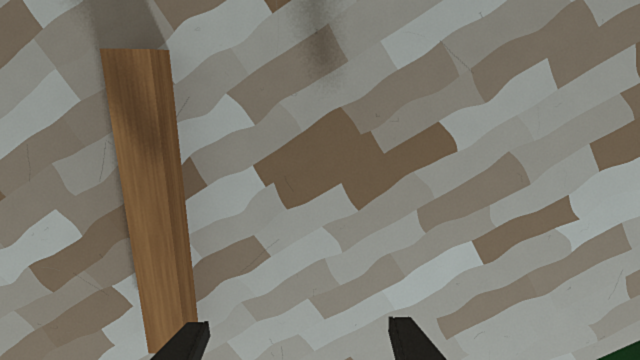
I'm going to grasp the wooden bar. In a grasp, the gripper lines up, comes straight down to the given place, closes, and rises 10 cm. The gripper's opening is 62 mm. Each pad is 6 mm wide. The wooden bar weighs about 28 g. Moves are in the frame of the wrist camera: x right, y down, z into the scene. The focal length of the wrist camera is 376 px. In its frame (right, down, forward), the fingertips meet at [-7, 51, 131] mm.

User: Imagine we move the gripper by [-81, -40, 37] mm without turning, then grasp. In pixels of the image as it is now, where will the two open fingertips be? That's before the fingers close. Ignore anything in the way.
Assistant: [52, 205] and [190, 201]

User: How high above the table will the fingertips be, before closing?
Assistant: 6 mm

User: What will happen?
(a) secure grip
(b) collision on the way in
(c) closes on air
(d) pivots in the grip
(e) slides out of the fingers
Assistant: a

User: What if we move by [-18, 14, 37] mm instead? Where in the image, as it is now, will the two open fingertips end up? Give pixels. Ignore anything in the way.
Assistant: [194, 326] and [333, 322]

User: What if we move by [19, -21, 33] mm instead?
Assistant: [276, 249] and [418, 245]

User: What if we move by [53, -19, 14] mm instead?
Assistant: [358, 264] and [520, 259]

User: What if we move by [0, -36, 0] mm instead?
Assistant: [210, 224] and [389, 220]
